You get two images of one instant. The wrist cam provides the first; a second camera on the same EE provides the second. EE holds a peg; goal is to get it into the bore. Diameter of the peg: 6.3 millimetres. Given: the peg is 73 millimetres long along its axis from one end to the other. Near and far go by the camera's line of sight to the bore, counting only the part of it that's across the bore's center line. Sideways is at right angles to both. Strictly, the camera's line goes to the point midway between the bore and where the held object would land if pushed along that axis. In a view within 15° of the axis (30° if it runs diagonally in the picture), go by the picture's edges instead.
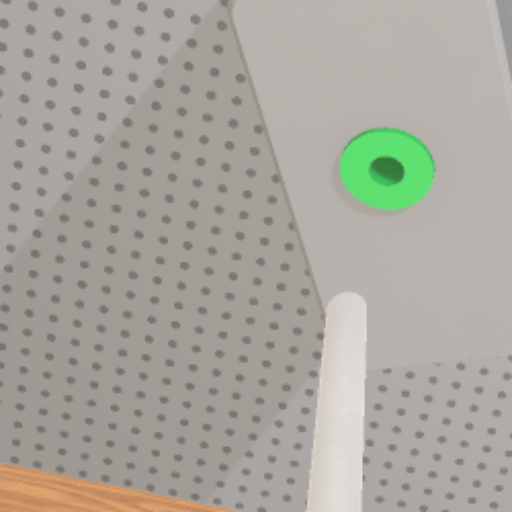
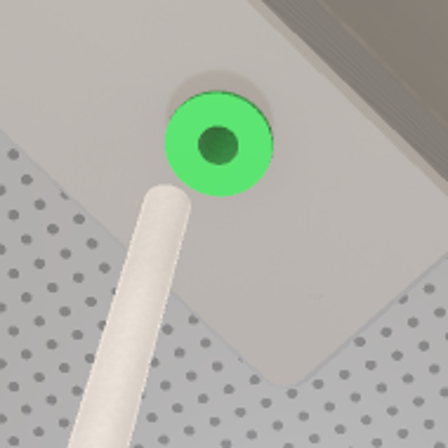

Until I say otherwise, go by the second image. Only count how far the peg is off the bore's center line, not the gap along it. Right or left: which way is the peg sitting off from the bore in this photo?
left

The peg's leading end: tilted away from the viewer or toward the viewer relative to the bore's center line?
Toward

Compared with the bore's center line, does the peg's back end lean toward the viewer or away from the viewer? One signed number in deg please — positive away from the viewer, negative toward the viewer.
16.2

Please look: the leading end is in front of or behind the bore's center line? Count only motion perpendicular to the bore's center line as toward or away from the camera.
In front

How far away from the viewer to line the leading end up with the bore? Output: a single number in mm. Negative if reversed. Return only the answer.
3.0
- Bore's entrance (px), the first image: (386, 171)
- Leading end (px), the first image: (346, 310)
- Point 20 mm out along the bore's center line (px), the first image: (366, 241)
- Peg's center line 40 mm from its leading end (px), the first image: (336, 467)
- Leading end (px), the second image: (167, 203)
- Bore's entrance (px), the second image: (218, 145)
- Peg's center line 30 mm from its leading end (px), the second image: (116, 381)
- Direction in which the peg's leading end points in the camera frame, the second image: [0.08, -0.48, 0.87]
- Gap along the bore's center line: 31.7 mm
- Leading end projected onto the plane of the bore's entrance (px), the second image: (207, 120)
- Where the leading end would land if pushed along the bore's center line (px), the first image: (382, 190)

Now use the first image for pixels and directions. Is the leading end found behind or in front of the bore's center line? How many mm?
Behind, 4.4 mm
